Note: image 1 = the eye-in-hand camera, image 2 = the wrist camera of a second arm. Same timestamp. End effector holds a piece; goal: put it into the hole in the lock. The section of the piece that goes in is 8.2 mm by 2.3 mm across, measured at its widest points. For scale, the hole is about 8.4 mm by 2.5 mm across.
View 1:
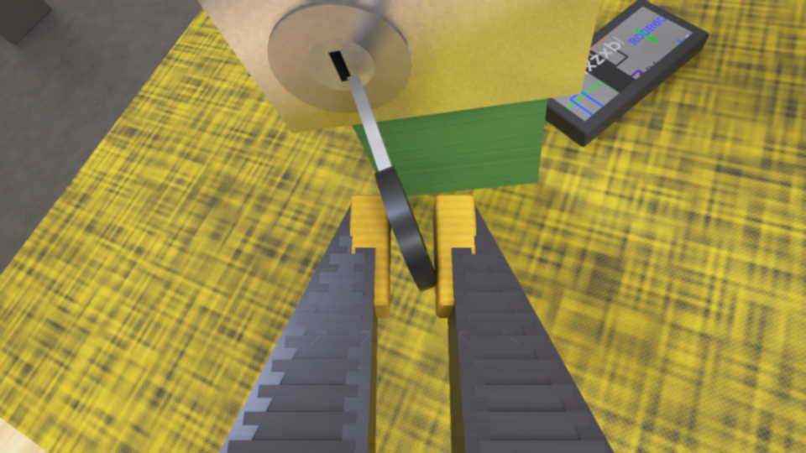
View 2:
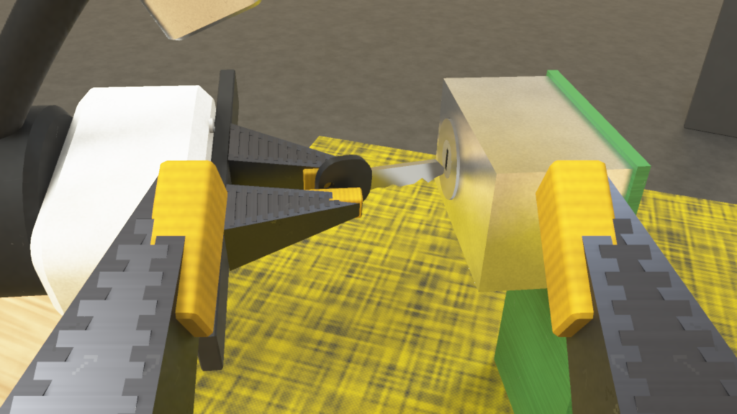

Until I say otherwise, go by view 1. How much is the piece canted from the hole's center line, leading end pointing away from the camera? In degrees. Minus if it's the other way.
+11
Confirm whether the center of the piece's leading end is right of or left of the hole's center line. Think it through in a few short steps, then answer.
Leading end at (355, 81), hole at (340, 66)
Gap along the axis ≈ 1.9 mm
Pushed straight in, it lands at (355, 74)
Its miss has a component of 15.6 px right
Scale that way ≈ 4.77 px/mm
Offset = 15.6 / 4.77 = 3.3 mm
=> right
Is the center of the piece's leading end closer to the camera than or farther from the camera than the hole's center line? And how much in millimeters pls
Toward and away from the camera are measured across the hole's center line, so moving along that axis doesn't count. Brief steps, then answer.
View 1: leading end at (355, 81), hole at (340, 66)
View 2: leading end at (442, 169), hole at (446, 159)
Let g be the gap along the axis, d the offset away from view 1's camera, and s the offset to the right in view 1
s ≈ 3.3 mm
In view 1 it looks 2.6 mm out along the axis: 0.71 g + 0.7 d - 0.02 s = 2.6
In view 2 it looks 1.7 mm out along the axis: 0.97 g + 0.18 d - 0.15 s = 1.7
Solving: g = 1.9 mm, d = 1.9 mm
=> 1.9 mm farther
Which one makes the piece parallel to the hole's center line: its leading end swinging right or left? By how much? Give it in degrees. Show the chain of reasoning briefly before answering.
Leading end at (355, 81)
30 mm back along its center line: (393, 188)
If it were straight, that would be at (348, 206)
The difference has a component of 42.2 px right
At about 5.54 px/mm, that's 42.2 / 5.54 = 7.6 mm
Its tail end leans asin(7.6 / 30) = 15° that way, so its leading end points left
=> 15° right
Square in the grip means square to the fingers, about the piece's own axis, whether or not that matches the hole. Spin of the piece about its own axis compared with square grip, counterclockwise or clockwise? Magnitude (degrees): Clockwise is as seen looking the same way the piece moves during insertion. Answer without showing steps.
14° counterclockwise
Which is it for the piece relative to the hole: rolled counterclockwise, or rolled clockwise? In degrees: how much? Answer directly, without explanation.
1° counterclockwise
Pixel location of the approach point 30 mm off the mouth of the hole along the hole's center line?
(331, 190)
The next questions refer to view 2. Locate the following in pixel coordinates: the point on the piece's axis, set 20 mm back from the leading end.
(393, 176)
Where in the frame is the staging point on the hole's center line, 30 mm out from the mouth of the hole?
(365, 162)
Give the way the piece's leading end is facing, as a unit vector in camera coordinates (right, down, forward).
[0.91, -0.14, 0.39]
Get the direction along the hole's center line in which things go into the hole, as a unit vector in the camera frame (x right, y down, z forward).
[0.99, -0.04, 0.11]
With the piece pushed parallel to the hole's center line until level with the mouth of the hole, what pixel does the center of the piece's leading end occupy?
(447, 169)
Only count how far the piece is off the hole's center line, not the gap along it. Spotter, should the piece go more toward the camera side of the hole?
No
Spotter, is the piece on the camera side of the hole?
Yes
